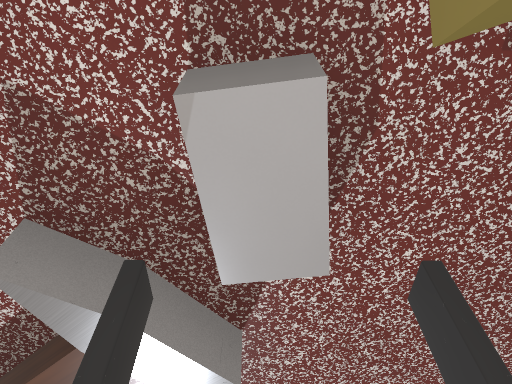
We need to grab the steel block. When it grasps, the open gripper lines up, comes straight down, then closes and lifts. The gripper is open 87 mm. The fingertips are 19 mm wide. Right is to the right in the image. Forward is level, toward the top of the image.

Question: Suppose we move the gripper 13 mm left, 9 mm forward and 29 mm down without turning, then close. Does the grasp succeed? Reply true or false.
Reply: true

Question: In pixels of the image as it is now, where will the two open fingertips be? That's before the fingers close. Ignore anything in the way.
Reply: [129, 206] and [357, 206]
